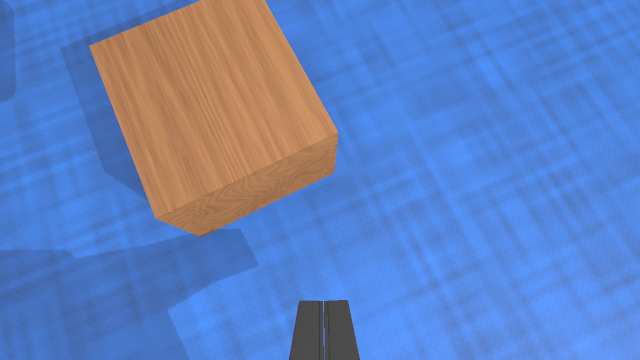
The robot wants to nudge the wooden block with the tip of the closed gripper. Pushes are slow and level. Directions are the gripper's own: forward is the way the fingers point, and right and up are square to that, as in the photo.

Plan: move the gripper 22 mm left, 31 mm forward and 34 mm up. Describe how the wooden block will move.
It slides along with almost no turn.

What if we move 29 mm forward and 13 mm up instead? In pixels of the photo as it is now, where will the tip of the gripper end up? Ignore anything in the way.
(322, 217)

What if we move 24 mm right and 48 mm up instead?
(436, 146)

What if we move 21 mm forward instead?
(322, 265)
